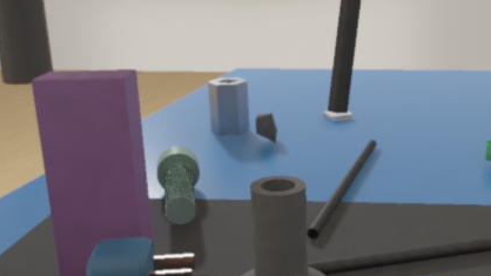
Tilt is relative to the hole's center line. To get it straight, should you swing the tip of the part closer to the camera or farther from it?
farther

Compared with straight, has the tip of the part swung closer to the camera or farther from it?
closer

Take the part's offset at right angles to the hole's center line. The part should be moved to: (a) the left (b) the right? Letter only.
a

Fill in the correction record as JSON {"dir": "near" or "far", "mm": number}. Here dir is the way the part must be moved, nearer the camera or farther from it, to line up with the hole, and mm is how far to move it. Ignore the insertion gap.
{"dir": "far", "mm": 2.7}

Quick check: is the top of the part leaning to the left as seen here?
No.
